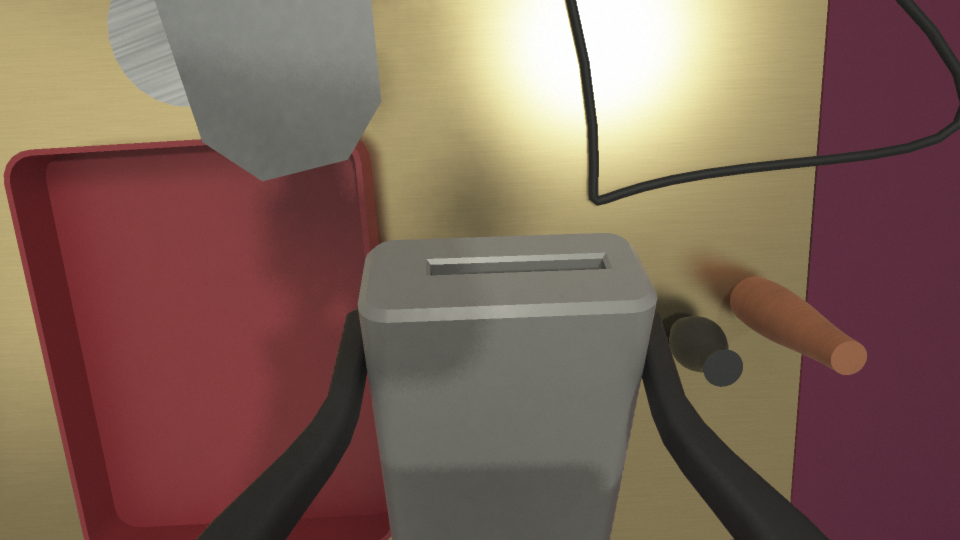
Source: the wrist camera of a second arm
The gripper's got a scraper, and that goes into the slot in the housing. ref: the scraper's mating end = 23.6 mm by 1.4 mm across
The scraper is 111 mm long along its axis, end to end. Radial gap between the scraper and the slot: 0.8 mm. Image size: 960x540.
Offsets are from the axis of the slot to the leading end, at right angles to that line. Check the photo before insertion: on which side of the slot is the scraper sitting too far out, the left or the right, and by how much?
The left, 28.9 mm

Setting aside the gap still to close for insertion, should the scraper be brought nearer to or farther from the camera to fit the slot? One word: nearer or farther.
nearer

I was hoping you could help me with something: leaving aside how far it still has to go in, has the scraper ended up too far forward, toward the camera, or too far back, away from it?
back

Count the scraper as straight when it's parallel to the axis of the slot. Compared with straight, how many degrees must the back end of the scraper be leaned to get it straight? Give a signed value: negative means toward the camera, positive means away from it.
+10°

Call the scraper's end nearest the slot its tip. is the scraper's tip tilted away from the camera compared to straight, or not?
yes

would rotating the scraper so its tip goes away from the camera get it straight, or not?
no

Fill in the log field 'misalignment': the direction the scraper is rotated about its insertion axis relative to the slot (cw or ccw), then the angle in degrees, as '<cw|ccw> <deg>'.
ccw 24

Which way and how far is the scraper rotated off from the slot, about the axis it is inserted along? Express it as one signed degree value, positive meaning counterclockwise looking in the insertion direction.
+24°

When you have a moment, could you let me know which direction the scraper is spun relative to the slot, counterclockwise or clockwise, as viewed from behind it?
Counterclockwise
